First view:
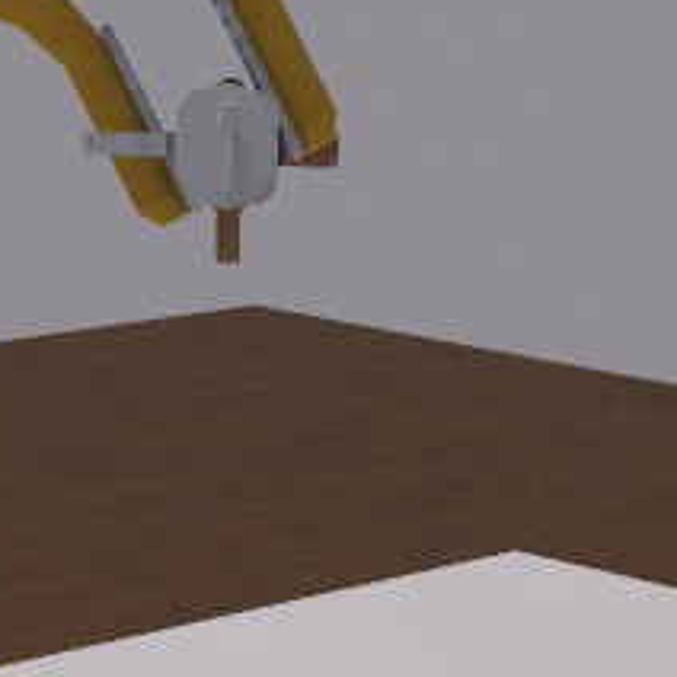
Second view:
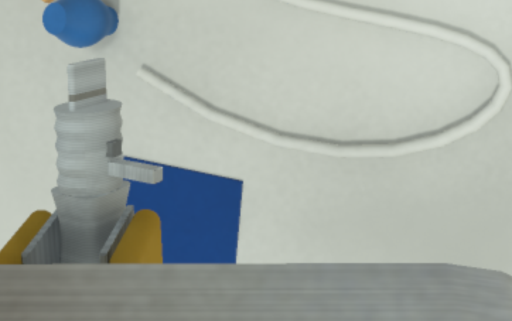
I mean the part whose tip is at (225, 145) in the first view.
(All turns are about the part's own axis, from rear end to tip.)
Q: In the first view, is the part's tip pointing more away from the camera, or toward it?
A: Toward
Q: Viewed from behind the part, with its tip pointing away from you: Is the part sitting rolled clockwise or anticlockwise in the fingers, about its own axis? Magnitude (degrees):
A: Anticlockwise, 28.3°
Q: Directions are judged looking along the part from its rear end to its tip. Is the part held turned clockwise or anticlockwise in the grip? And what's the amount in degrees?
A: Anticlockwise, 28.3°
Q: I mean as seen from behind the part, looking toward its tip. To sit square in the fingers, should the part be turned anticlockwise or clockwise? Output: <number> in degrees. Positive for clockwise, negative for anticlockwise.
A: 28.3
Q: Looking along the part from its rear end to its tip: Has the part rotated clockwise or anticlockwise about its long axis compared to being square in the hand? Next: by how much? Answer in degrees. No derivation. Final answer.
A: Anticlockwise, 28.3°
